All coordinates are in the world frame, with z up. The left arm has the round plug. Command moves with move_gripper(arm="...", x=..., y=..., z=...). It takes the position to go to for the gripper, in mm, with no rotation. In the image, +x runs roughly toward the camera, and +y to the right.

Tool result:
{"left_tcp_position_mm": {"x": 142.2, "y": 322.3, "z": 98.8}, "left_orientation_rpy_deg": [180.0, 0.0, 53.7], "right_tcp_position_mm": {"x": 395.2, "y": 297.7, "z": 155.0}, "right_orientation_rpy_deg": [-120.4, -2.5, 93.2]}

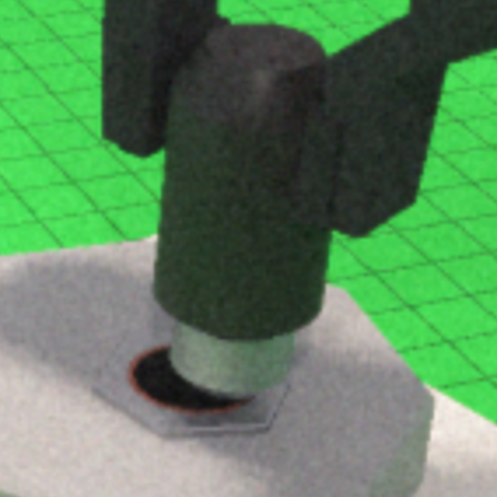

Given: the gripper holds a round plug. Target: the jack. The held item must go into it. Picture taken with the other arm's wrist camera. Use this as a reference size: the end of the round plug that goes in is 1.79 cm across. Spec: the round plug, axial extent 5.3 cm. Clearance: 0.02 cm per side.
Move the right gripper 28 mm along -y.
move_gripper(arm="right", x=395.2, y=269.7, z=155.0)
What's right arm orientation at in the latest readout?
[-120.4, -2.5, 93.2]
